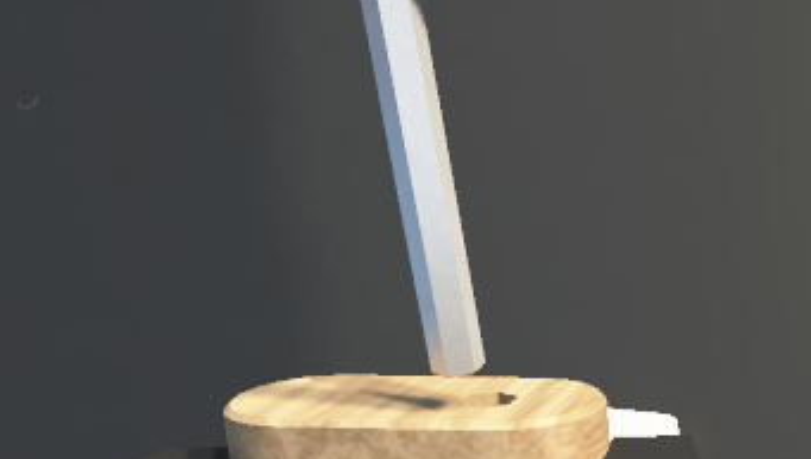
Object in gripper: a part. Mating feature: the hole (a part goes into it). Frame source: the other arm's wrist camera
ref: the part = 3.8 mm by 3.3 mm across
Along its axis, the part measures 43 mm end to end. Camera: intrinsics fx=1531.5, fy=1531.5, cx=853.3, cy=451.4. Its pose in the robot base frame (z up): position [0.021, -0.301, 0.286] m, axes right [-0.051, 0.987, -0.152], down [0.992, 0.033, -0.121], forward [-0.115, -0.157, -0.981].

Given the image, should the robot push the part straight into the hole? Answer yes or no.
No. Swing the part's rear end 5° right and 3° farther from the camera, pivoting on its tip. Roll it 2° counterclockwise, as seen from its rear end. Shift the part 0.2 cm right and 0.2 cm farther from the camera. Then slide it straight in.

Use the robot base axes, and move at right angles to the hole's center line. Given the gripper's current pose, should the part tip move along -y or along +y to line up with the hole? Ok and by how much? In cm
0.1 cm +y

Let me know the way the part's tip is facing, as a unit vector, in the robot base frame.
[0.87, 0.05, -0.48]

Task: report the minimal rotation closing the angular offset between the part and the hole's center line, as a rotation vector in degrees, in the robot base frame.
[-1, -5, -3]
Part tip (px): (459, 370)
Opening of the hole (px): (487, 400)
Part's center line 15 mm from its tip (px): (420, 160)
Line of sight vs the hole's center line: 75°
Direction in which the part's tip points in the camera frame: [0.08, 0.93, 0.37]
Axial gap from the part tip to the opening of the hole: 0.3 cm
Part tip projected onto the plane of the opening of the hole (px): (462, 409)
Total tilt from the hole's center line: 6°
